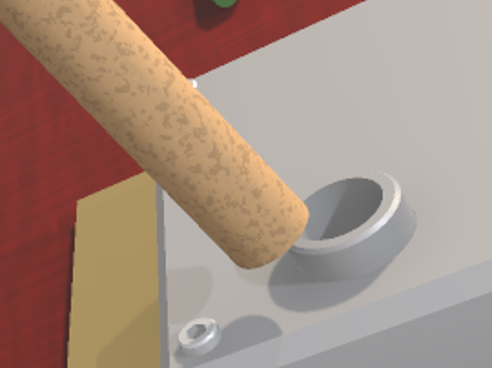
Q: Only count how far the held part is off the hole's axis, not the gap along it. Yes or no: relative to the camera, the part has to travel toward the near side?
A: No
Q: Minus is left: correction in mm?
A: 6.7 mm
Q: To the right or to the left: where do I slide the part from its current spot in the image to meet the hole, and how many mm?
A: To the right, 6.7 mm
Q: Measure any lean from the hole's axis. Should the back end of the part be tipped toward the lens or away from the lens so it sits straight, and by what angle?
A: Toward the lens, 3°
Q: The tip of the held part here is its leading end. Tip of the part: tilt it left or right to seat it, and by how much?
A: Left by 11°
